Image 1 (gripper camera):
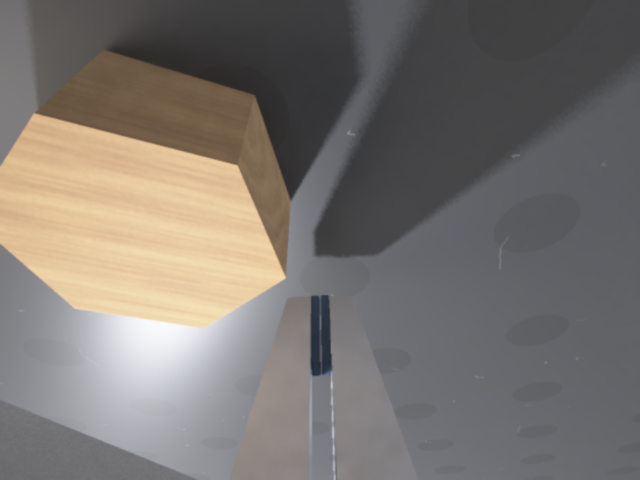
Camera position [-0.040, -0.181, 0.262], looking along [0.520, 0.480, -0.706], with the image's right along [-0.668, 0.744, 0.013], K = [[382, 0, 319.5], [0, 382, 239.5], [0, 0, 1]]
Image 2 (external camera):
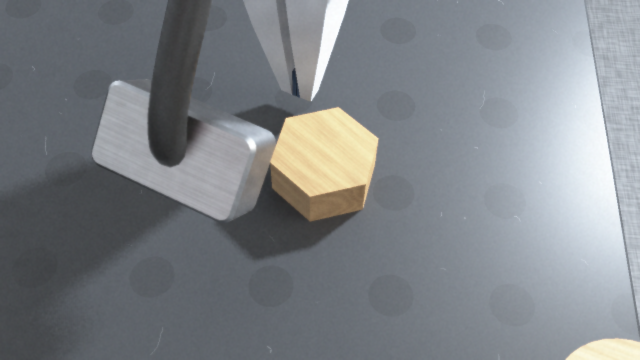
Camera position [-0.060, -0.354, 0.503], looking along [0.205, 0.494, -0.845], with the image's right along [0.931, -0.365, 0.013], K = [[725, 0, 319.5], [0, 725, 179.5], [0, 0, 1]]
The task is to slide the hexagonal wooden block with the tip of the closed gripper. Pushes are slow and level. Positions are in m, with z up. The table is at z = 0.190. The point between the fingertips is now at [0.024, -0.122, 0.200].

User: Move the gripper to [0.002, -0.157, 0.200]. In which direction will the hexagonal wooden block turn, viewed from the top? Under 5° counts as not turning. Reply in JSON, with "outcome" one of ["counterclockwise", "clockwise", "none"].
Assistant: {"outcome": "counterclockwise"}

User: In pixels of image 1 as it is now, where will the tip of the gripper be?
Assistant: [263, 185]

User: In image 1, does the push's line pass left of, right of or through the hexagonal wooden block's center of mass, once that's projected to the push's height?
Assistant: Right of it
